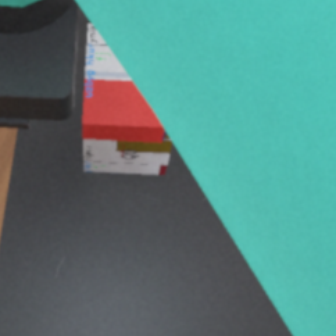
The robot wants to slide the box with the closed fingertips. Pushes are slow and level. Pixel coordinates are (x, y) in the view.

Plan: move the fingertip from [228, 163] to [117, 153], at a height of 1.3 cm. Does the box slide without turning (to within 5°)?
No
